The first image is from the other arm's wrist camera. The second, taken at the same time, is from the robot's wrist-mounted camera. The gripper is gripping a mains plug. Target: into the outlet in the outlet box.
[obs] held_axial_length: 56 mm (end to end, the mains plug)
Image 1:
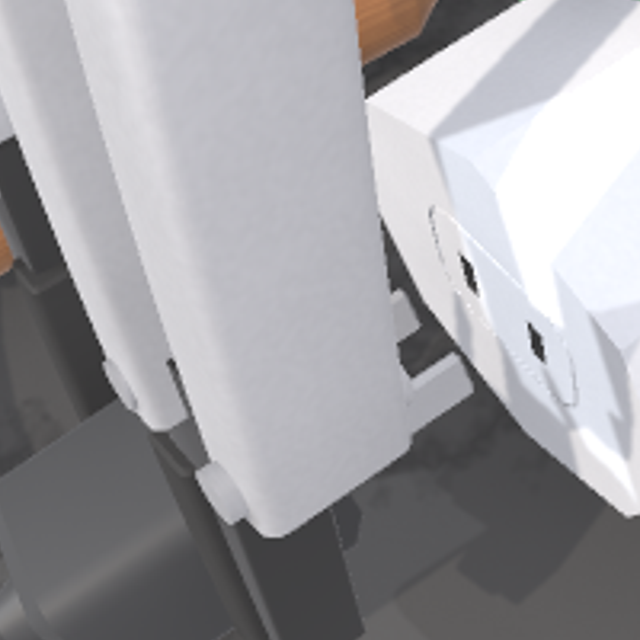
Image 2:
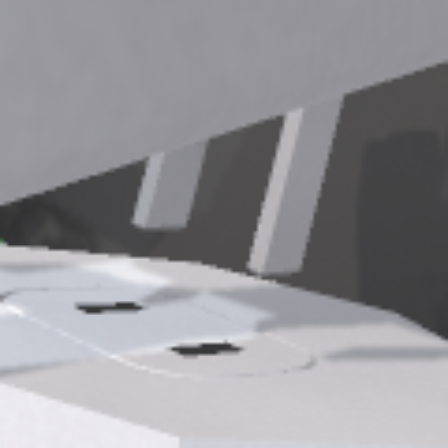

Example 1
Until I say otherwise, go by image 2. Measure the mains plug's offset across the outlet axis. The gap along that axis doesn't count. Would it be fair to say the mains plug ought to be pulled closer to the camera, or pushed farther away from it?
pushed
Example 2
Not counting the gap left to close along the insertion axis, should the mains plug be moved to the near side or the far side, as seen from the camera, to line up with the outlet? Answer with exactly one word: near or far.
far
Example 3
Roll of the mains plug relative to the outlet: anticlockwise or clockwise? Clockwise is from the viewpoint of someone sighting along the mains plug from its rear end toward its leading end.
Anticlockwise
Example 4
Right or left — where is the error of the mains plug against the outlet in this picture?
Right
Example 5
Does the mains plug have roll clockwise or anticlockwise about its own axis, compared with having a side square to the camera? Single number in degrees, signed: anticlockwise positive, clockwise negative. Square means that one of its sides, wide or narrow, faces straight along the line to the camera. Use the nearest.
-32
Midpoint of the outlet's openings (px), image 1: (502, 308)
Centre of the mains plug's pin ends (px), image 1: (438, 338)
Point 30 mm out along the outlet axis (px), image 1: (292, 462)
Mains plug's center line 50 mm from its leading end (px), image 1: (86, 574)
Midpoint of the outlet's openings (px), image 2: (156, 327)
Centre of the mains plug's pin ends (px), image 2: (214, 250)
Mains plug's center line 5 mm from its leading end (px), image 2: (228, 194)
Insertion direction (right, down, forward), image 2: [-0.18, 0.98, -0.11]
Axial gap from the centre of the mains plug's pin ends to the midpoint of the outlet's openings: 7.5 mm
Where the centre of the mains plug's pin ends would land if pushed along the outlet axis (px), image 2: (198, 336)
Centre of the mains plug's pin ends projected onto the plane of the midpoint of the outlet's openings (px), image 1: (488, 301)
